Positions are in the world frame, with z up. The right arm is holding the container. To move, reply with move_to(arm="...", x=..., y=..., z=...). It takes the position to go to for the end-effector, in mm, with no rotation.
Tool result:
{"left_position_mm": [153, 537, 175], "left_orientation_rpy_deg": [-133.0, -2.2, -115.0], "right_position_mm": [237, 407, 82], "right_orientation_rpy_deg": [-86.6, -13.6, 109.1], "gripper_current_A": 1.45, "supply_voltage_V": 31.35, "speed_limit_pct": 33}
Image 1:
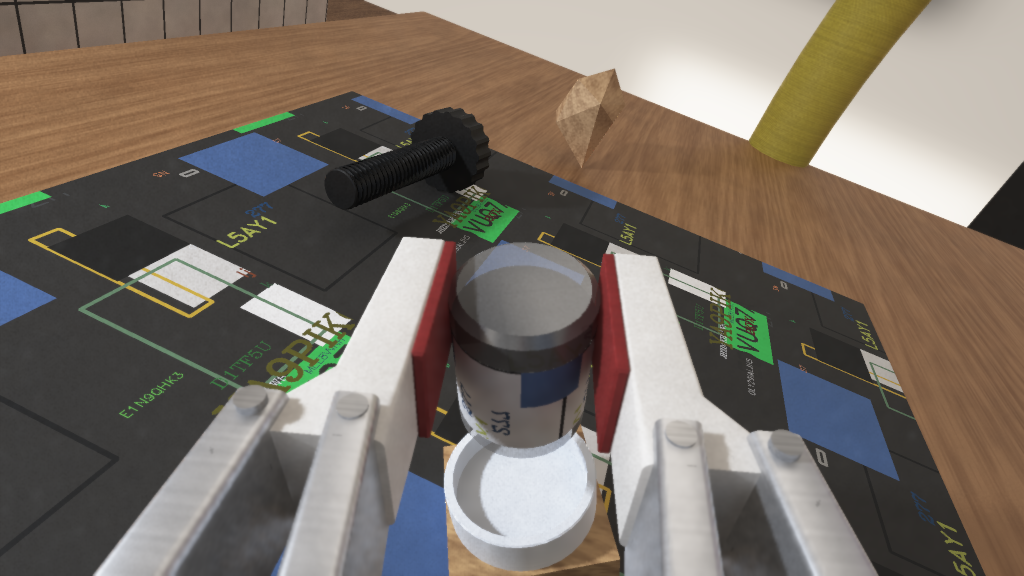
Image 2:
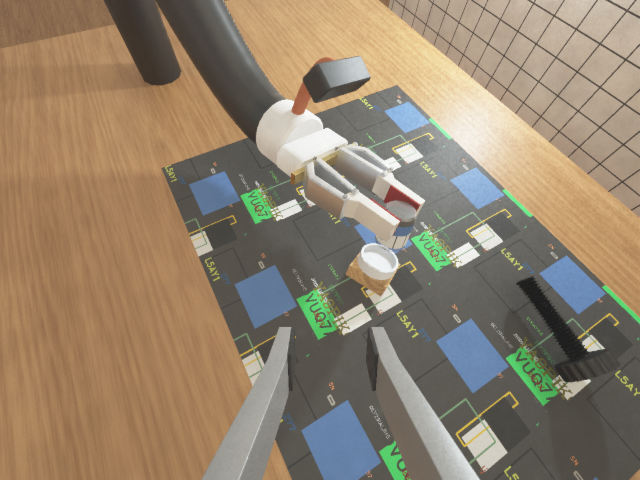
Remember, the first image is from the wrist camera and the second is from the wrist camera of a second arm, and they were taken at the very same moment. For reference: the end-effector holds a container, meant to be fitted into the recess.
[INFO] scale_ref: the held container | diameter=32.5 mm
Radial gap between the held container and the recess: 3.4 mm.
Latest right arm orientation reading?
[-86.6, -13.6, 109.1]

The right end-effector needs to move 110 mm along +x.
move_to(arm="right", x=347, y=407, z=82)
